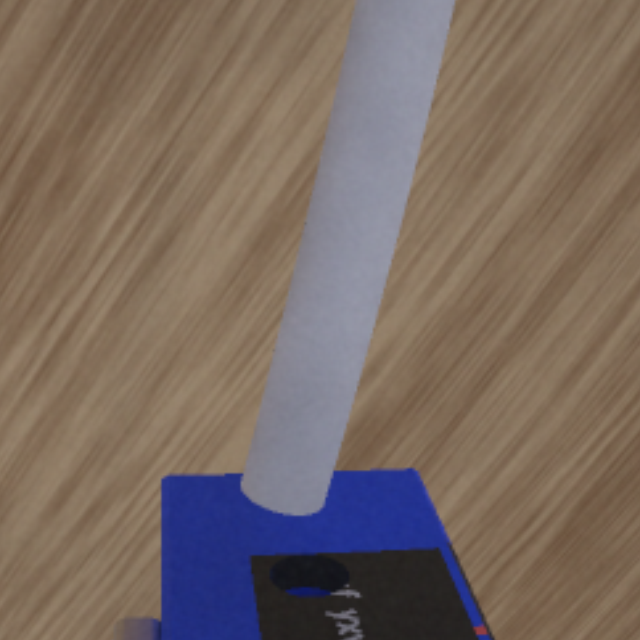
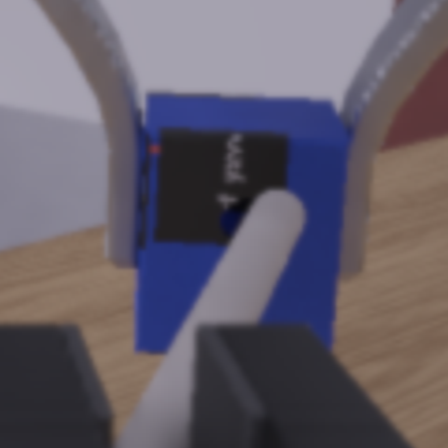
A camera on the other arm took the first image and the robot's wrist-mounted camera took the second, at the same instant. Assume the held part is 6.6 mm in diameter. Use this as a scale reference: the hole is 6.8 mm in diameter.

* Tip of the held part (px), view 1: (282, 493)
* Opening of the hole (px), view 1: (309, 575)
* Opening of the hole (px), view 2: (246, 222)
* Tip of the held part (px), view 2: (278, 215)
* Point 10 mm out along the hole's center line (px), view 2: (251, 245)
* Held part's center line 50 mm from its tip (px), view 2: (210, 344)
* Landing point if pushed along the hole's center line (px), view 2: (272, 192)
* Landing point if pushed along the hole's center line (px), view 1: (278, 604)

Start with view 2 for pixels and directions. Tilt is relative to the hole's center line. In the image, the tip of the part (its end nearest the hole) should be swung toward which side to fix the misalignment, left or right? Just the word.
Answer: left

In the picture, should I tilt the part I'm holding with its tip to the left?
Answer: Yes

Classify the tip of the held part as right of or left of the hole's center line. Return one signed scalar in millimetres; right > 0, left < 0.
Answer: 4.1

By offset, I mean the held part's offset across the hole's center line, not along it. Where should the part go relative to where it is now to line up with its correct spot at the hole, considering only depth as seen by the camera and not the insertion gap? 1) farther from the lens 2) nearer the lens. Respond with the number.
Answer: 1

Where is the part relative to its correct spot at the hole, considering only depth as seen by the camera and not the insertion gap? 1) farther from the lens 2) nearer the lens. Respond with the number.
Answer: 2

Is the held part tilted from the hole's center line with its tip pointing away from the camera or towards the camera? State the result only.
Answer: Away

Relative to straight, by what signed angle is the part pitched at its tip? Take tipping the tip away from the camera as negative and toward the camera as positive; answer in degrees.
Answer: -4°
